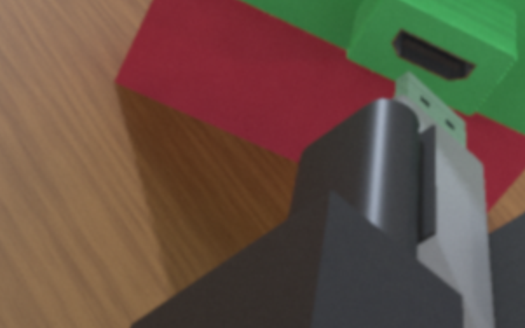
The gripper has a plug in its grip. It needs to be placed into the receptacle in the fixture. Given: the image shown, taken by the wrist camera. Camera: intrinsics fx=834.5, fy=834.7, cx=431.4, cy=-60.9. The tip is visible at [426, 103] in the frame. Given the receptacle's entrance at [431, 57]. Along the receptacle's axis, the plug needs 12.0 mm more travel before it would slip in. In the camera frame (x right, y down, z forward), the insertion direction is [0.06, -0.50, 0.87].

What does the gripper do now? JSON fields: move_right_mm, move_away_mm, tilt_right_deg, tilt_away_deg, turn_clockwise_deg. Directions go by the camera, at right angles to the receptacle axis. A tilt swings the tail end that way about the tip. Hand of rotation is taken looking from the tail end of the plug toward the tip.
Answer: {"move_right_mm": 0.0, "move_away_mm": 0.0, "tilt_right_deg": -3, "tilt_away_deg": 2, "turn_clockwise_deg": -20}
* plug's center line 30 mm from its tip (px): [425, 248]
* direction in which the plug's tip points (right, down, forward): [0.00, -0.47, 0.88]
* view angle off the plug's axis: 39°
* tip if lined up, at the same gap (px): [426, 103]
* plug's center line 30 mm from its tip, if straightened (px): [412, 253]
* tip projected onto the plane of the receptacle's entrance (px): [431, 58]
